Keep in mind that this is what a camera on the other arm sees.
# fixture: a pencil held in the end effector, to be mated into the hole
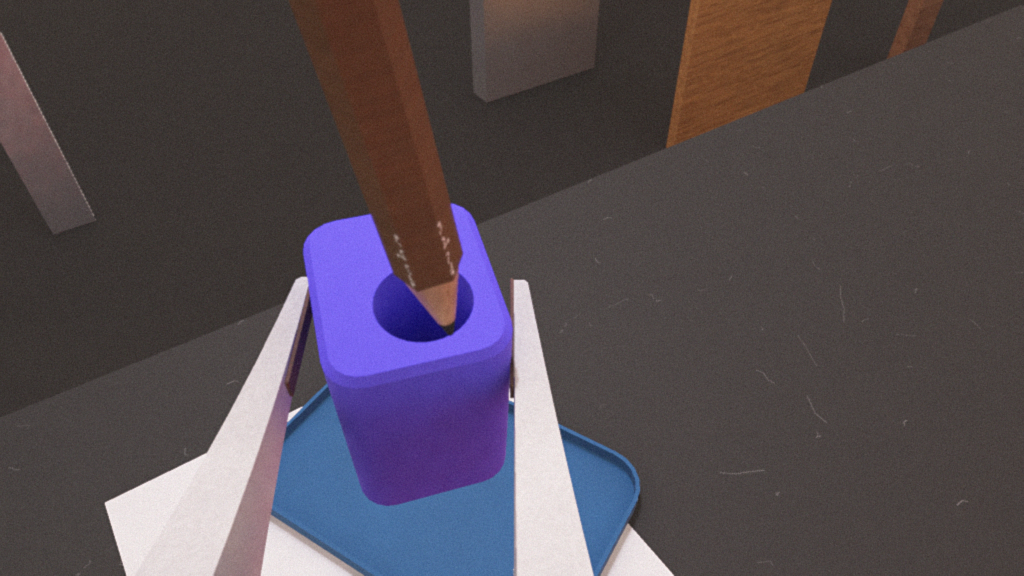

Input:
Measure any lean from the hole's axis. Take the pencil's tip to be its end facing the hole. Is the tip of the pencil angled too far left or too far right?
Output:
Too far right
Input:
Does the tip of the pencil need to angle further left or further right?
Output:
Further left
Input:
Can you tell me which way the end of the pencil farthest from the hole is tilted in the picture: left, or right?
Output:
Left
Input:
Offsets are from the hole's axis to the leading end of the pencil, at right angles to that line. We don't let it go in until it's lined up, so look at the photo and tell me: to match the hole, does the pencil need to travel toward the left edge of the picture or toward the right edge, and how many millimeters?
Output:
Toward the left edge, 4 mm
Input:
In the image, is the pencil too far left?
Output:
No
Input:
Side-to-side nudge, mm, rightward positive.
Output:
-4 mm
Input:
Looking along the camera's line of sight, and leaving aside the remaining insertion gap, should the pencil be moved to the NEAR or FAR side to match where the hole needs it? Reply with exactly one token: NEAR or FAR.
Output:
FAR
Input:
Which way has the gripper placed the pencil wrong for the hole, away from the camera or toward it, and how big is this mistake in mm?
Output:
Toward the camera, 11 mm.
